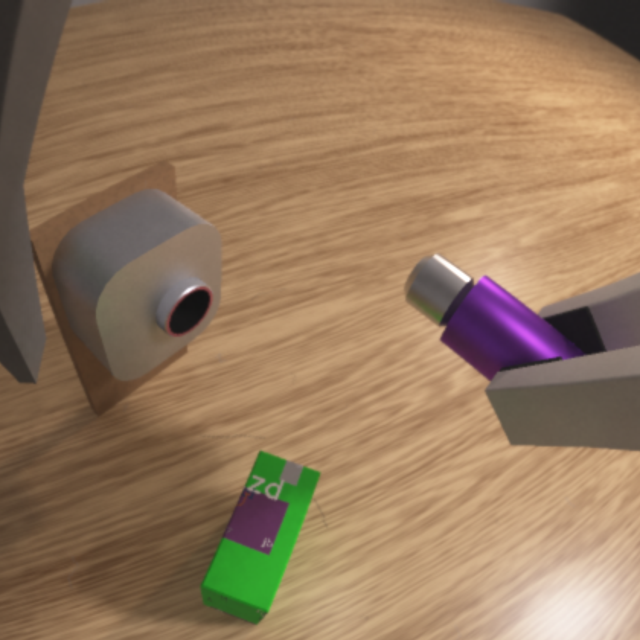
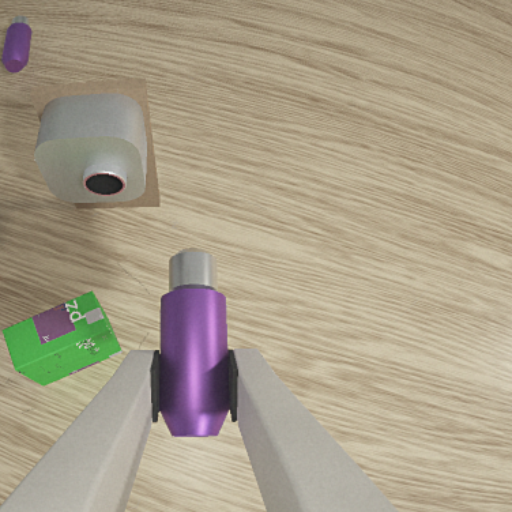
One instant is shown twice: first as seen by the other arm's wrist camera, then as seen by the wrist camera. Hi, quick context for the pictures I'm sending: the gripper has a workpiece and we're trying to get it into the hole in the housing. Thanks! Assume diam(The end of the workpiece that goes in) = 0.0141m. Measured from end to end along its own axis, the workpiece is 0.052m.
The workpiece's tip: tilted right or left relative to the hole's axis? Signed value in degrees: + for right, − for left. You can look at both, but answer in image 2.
0
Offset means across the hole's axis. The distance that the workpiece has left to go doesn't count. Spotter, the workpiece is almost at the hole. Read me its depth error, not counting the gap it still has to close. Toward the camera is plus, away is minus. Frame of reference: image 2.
+29.2 mm
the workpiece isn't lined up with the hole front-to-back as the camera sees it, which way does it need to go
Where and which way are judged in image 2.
back, away from the camera
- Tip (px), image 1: [416, 273]
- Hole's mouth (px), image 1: [190, 312]
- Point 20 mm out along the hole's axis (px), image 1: [241, 356]
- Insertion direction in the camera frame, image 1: [-0.68, -0.61, 0.41]
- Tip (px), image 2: [192, 255]
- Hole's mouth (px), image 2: [104, 184]
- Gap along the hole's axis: 0.0429 m
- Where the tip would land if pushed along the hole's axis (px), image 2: [190, 141]
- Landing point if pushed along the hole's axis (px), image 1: [283, 187]
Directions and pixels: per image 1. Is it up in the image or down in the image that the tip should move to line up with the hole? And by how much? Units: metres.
Down, 0.0423 m
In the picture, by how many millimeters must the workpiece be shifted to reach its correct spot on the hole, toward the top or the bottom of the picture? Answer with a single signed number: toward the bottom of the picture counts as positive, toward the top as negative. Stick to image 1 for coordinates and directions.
+42.3 mm
